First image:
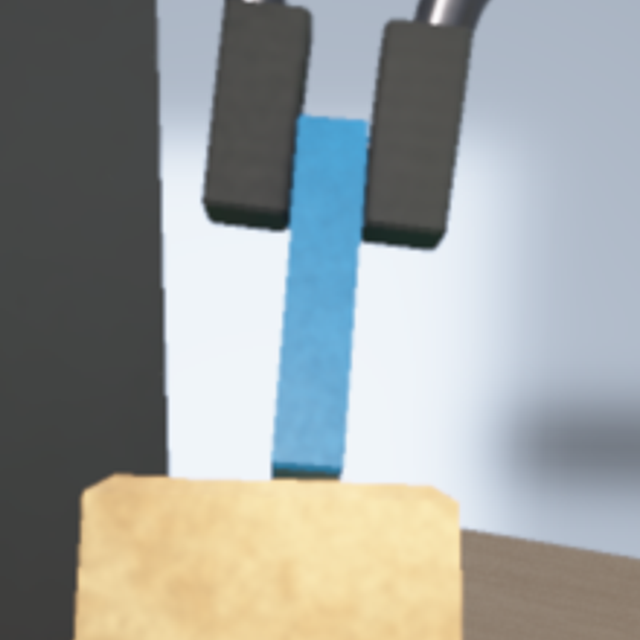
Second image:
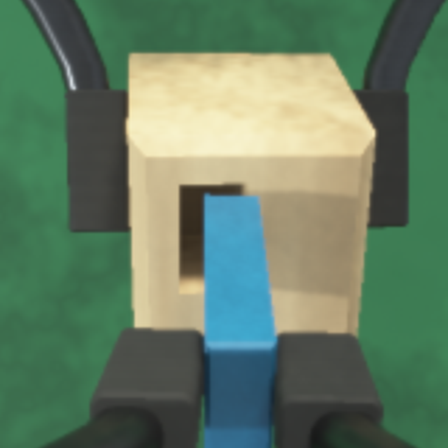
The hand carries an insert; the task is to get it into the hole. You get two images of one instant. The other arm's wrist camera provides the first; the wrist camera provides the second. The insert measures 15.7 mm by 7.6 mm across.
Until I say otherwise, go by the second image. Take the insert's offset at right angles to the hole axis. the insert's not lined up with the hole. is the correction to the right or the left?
to the left

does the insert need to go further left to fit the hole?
yes

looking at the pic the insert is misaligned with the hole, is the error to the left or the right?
to the right

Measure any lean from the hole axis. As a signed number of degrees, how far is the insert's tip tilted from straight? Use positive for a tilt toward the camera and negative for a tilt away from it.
-2°

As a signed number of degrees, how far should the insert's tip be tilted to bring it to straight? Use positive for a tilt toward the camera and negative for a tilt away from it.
+2°

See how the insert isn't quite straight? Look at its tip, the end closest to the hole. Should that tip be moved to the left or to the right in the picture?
Left
